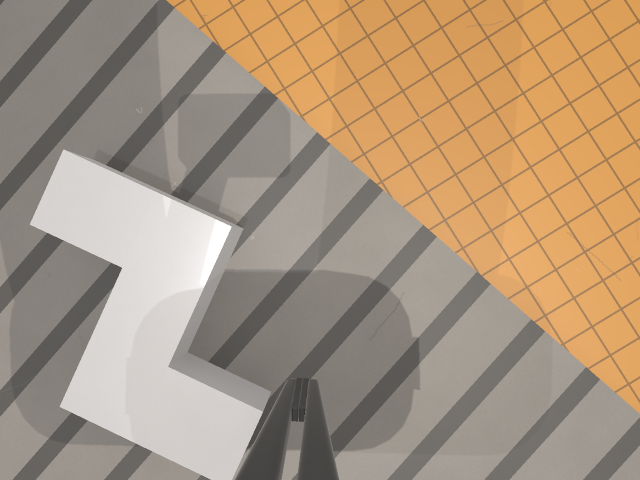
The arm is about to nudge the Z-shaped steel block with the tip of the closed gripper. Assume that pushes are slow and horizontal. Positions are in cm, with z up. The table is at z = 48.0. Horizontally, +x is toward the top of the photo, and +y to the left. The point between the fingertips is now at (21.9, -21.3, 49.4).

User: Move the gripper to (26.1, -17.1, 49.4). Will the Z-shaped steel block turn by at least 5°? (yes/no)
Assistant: yes

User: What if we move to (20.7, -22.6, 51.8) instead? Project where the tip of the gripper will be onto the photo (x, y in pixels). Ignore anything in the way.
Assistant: (345, 459)

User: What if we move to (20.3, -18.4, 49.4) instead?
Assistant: (218, 430)
